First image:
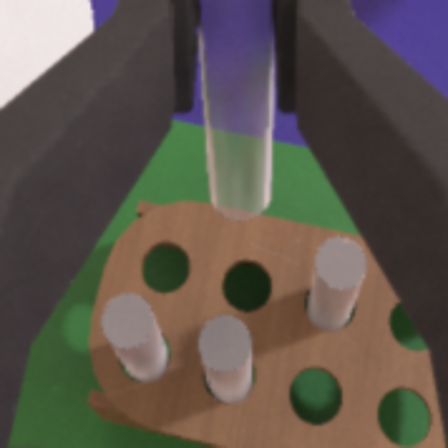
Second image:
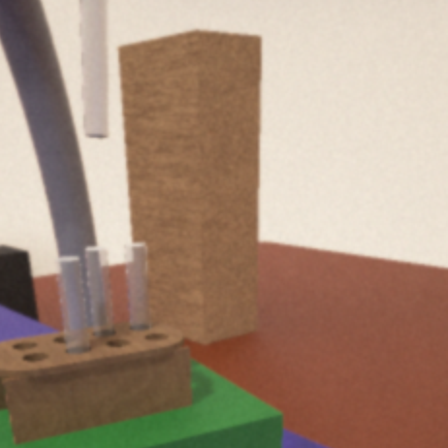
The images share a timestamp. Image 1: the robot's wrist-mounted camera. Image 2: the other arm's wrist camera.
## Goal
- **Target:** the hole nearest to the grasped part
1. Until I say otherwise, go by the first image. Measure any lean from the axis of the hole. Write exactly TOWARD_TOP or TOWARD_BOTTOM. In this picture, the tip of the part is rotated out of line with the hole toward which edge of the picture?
TOWARD_BOTTOM

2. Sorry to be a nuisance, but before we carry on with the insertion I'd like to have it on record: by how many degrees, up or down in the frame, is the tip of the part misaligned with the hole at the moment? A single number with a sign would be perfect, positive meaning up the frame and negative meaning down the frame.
-9°

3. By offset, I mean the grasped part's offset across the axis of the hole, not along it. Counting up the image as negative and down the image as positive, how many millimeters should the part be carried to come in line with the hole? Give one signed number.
-3.5 mm

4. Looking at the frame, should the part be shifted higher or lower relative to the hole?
Higher

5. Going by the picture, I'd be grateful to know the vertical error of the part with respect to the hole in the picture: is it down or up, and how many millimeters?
Down, 3.5 mm
